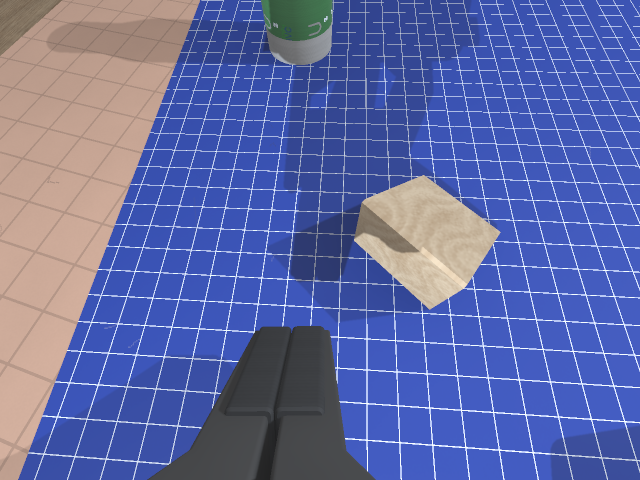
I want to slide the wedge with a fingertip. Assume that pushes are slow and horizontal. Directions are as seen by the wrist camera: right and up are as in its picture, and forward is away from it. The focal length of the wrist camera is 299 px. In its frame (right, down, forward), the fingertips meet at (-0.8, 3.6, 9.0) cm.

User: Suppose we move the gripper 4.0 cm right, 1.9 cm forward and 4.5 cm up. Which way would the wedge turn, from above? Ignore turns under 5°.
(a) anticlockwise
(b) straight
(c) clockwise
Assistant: c

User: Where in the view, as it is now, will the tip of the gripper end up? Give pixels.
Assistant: (408, 214)

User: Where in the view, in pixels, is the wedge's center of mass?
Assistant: (423, 236)

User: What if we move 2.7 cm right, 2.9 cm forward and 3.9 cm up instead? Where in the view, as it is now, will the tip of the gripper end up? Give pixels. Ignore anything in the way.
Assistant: (366, 232)

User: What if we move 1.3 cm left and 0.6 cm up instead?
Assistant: (251, 338)

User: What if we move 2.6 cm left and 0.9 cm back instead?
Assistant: (194, 371)

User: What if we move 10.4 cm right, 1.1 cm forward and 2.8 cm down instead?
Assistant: (604, 430)
